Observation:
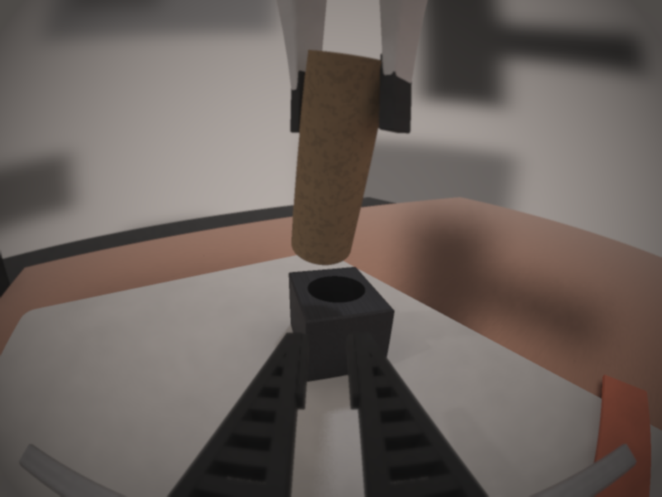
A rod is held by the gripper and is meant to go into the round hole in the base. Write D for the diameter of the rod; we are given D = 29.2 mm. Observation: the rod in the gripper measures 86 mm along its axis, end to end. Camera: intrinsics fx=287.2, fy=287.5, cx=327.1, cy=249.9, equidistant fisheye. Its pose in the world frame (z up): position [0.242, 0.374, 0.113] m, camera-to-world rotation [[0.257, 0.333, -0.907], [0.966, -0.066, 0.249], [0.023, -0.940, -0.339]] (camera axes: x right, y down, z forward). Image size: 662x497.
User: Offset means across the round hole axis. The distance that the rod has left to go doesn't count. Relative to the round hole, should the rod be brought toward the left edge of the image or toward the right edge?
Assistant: It should be brought toward the right edge.
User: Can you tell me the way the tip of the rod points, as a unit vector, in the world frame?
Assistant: [-0.37, -0.01, -0.93]
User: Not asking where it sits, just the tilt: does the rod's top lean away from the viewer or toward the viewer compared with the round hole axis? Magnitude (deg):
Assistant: toward, 20.7°
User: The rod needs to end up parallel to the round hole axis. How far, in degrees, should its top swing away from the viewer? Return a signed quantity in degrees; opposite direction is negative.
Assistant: 20.7
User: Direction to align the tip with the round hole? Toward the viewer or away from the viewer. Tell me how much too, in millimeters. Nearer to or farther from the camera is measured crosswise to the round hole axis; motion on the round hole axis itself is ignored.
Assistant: away, 10 mm
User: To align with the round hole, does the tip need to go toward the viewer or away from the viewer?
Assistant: away
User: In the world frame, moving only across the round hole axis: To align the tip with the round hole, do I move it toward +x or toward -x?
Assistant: -x
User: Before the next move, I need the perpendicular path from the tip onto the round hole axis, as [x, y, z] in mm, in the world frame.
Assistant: [-7.8, 10.9, 0.0]
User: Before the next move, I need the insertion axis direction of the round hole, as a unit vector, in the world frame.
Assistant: [0.00, 0.00, -1.00]
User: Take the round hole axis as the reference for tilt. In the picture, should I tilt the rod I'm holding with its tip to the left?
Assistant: No
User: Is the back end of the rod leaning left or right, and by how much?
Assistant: Right, 6.4°
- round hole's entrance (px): (336, 288)
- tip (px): (321, 244)
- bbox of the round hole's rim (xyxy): [307, 276, 365, 302]
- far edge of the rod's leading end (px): (323, 226)
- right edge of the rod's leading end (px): (351, 247)
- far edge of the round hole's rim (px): (336, 276)
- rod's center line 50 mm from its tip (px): (336, 145)
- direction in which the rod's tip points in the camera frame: [-0.13, 0.75, 0.65]
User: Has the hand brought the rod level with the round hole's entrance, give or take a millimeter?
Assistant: no
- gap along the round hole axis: 29 mm
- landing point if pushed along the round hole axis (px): (320, 296)
